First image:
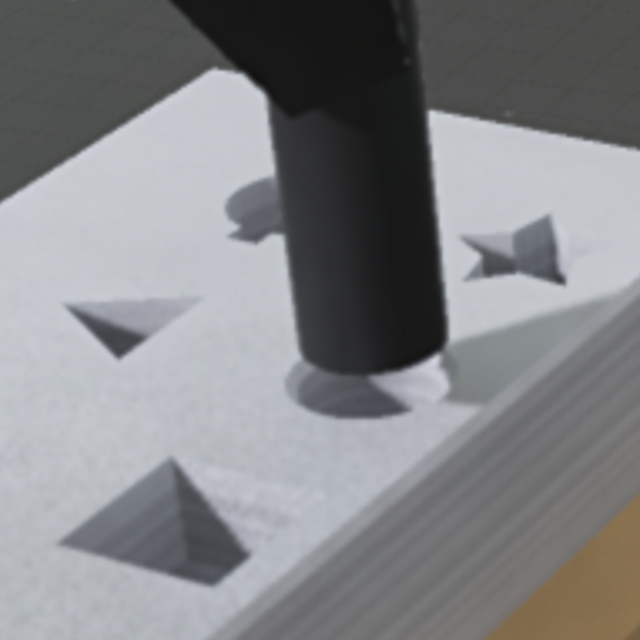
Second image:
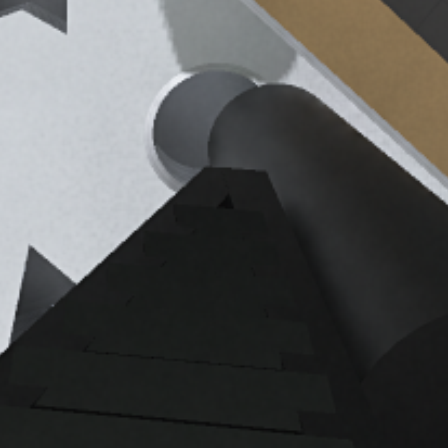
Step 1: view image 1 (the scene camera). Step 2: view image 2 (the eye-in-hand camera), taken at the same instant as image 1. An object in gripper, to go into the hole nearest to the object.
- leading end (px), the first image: (373, 339)
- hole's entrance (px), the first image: (372, 376)
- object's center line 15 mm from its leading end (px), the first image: (357, 197)
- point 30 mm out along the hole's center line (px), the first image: (339, 94)
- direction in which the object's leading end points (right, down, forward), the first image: [0.05, 0.80, 0.59]
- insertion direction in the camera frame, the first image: [0.05, 0.80, 0.59]
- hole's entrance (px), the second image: (216, 134)
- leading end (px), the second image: (273, 148)
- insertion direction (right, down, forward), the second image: [0.05, -0.22, 0.97]
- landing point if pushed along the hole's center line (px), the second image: (262, 133)
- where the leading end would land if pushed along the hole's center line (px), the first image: (381, 402)
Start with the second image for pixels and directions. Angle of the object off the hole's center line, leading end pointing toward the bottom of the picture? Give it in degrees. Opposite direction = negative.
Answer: 0
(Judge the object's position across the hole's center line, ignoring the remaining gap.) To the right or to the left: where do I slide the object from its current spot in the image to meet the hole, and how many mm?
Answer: To the left, 6 mm
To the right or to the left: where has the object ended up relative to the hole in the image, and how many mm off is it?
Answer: To the right, 6 mm
